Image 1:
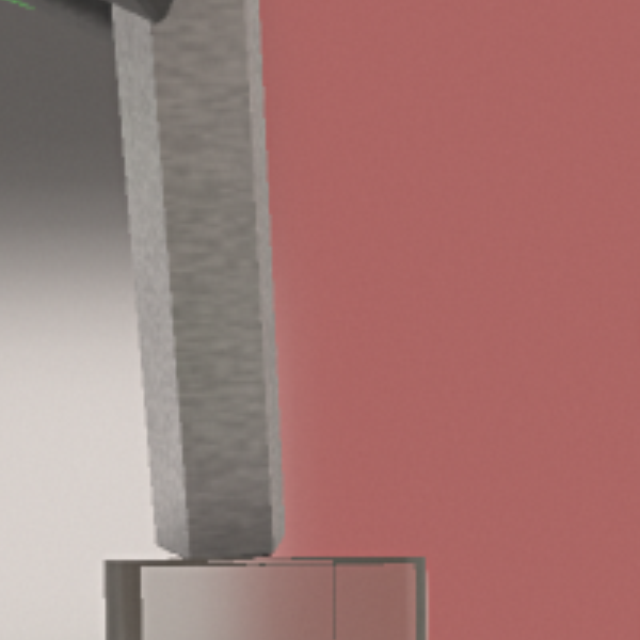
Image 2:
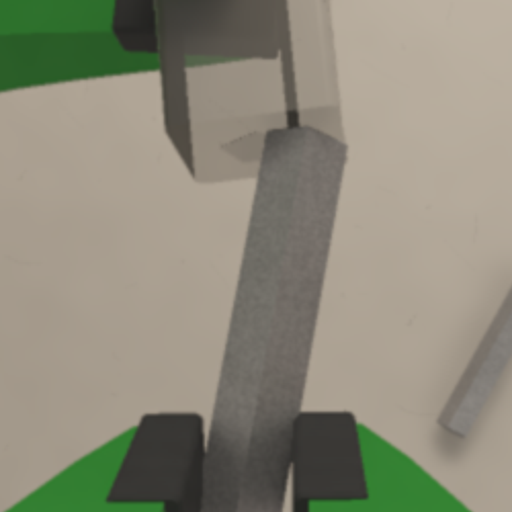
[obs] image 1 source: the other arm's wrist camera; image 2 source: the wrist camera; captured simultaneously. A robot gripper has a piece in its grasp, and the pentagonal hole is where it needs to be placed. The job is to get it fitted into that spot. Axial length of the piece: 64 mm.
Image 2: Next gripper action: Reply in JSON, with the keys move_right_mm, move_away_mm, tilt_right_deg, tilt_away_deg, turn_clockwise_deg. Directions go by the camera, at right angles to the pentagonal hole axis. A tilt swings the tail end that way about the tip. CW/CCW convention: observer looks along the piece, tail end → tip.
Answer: {"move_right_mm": -7.1, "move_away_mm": 5.4, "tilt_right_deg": 16, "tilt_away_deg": 0, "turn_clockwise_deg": -6}
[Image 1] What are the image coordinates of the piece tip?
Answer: [224, 547]
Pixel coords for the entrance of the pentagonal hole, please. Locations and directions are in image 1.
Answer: [272, 562]
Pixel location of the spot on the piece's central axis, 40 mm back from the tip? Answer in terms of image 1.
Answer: [193, 80]
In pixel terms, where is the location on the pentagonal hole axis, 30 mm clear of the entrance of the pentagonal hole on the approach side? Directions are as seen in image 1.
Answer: [264, 215]
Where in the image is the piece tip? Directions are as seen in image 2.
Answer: [307, 141]
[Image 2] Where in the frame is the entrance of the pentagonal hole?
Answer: [262, 148]
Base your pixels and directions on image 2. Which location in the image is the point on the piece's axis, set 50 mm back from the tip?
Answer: [247, 465]
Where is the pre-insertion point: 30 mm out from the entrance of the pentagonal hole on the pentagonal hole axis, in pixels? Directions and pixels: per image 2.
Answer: [279, 334]
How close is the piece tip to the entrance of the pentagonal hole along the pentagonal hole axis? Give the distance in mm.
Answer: 1.6 mm
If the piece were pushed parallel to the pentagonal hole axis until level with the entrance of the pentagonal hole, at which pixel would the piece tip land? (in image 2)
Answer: [306, 130]
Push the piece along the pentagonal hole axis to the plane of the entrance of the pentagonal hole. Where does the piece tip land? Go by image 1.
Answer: [224, 564]
